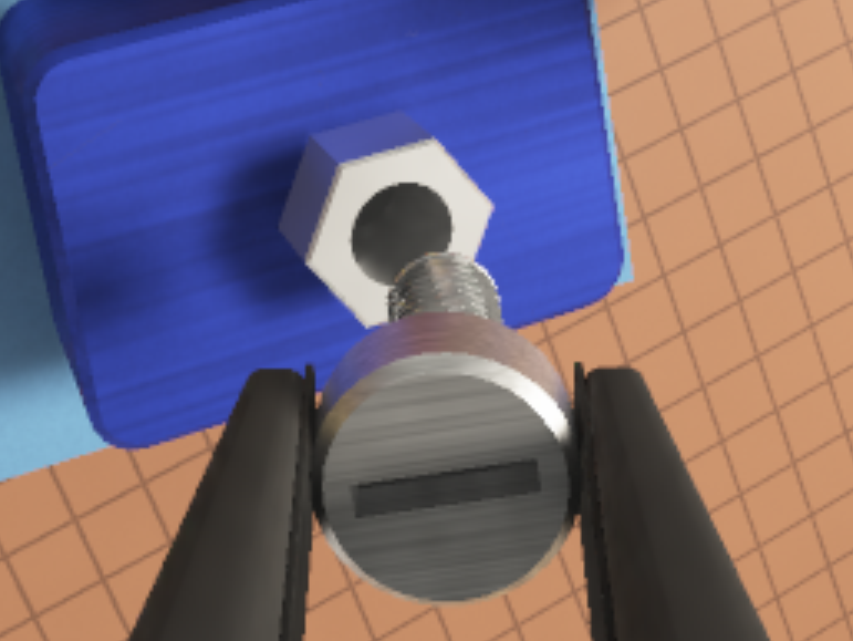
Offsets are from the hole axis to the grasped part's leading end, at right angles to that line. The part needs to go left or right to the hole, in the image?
Right
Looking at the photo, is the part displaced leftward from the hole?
Yes
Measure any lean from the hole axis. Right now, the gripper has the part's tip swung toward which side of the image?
Right
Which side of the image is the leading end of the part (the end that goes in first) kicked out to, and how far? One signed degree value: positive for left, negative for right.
-21°
